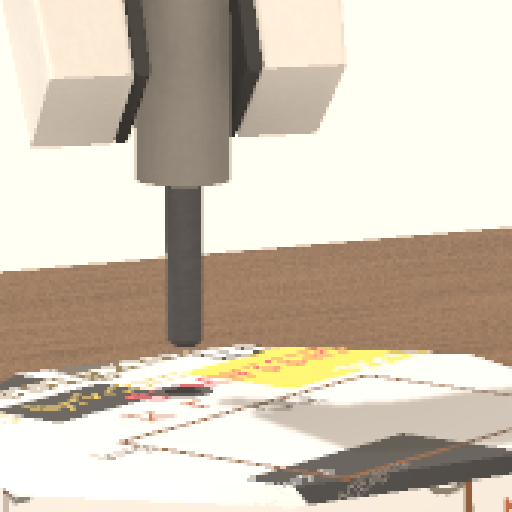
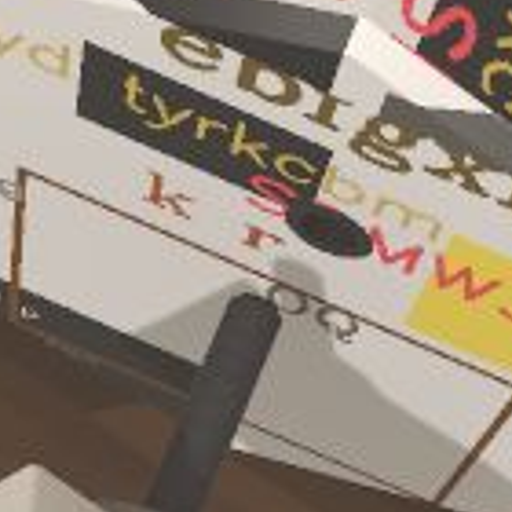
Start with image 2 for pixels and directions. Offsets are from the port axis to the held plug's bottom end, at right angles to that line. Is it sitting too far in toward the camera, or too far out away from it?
Too far out away from it

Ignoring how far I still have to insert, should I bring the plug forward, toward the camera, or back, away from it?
I should bring it forward.

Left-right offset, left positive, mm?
2.4 mm

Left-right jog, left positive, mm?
-2.4 mm

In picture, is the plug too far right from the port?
No
